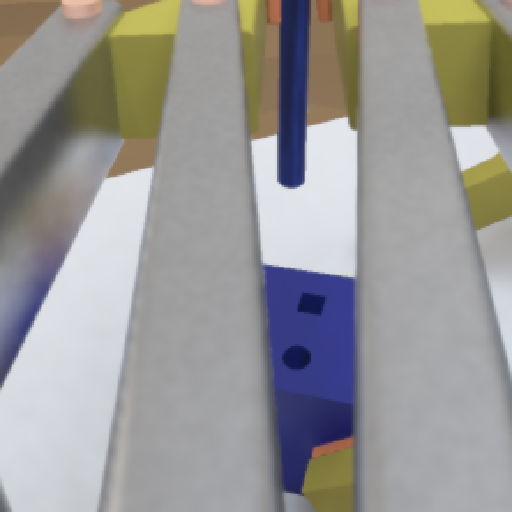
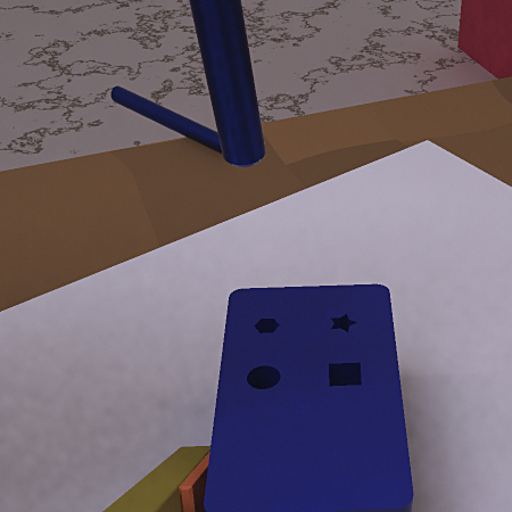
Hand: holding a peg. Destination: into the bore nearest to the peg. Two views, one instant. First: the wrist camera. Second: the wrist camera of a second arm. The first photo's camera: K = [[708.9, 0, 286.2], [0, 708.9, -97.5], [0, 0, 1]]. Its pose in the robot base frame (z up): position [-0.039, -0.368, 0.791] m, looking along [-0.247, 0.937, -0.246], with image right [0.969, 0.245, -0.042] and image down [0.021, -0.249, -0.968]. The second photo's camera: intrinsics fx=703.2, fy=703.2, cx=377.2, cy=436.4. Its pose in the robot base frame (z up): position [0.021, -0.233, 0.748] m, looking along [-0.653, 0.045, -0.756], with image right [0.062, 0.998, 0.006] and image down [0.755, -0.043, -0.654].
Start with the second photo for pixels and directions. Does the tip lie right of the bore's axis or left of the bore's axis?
right
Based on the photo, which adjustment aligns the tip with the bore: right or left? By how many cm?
left, 0.23 cm
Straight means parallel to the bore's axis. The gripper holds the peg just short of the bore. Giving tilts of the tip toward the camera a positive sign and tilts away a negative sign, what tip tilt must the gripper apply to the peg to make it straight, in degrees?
+4°
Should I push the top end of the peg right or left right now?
Right
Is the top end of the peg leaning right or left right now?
Left
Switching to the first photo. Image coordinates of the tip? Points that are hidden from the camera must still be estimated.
[291, 181]
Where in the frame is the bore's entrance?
[296, 357]
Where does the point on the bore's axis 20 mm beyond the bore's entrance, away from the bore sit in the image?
[293, 280]
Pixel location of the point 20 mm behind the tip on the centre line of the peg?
[293, 96]
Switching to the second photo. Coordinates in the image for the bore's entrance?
[263, 377]
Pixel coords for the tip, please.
[245, 158]
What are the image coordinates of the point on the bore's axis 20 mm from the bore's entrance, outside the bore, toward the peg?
[249, 288]
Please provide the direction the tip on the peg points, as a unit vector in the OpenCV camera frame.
[0.02, 0.60, 0.80]
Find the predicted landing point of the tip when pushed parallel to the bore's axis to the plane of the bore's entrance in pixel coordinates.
[276, 376]
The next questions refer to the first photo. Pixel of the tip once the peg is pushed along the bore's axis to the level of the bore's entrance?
[298, 348]
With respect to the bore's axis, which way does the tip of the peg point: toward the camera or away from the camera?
away
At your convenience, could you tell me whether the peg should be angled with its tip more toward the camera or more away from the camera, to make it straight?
Toward
